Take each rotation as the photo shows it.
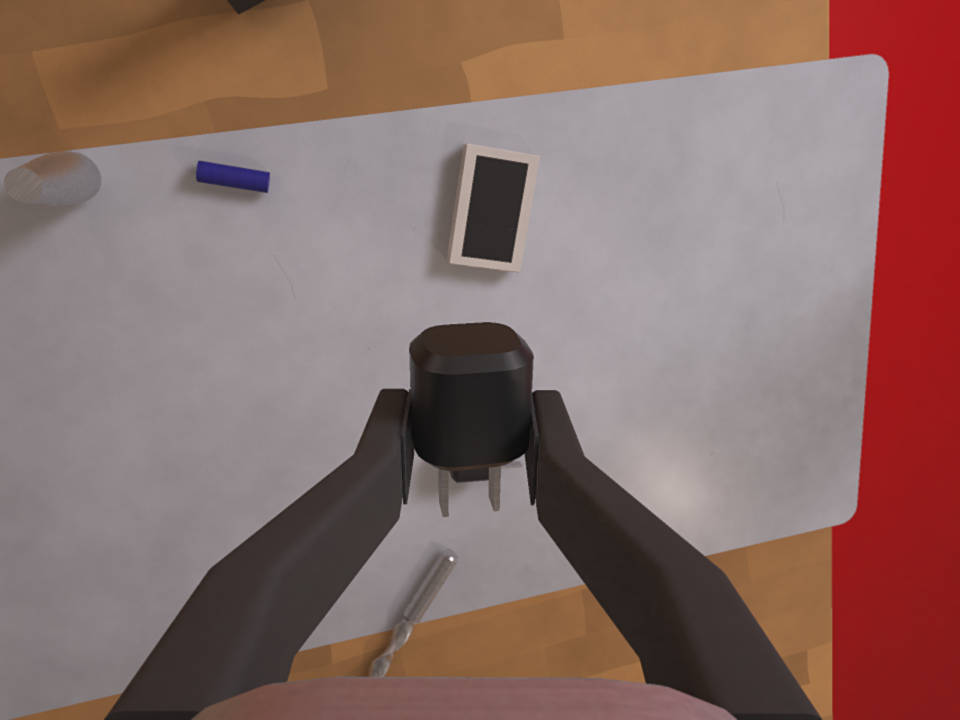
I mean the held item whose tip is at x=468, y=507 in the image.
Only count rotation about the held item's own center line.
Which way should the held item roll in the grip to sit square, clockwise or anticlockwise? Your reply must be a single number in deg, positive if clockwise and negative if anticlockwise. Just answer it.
11
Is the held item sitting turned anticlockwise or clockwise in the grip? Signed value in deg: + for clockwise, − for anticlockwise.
-11
